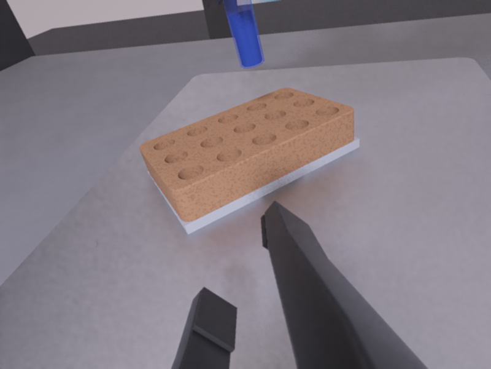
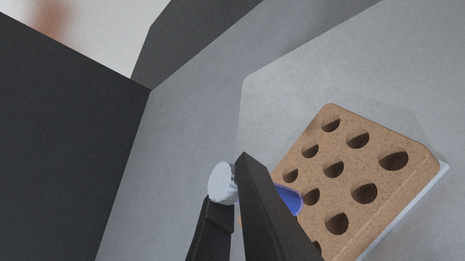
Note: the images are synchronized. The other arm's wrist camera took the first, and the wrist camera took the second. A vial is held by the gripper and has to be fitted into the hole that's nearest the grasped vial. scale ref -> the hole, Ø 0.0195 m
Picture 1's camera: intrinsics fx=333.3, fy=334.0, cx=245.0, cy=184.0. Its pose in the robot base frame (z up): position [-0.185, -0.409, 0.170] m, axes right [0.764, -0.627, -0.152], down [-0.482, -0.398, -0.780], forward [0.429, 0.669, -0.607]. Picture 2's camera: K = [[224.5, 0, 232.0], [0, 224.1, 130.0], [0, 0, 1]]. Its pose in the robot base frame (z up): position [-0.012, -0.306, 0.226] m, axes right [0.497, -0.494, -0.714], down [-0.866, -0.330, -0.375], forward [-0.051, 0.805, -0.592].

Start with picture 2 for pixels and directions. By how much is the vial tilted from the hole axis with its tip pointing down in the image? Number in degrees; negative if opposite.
-3.4
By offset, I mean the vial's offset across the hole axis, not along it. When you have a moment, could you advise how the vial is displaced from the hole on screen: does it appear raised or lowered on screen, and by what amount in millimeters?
Raised, 1 mm
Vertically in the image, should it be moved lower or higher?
Lower
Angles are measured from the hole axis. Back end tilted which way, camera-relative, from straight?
Away from the camera.
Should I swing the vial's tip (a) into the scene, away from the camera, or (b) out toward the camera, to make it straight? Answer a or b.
a
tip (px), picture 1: (252, 64)
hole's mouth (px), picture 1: (264, 139)
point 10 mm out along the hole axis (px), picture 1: (262, 127)
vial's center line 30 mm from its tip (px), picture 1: (241, 18)
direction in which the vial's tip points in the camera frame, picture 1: [0.26, 0.79, 0.56]
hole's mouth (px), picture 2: (336, 221)
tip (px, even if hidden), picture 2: (293, 203)
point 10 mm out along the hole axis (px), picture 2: (329, 219)
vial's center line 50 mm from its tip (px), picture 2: (233, 185)
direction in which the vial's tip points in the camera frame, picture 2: [0.79, 0.36, 0.50]
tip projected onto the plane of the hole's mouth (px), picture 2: (337, 220)
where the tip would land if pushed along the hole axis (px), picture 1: (265, 138)
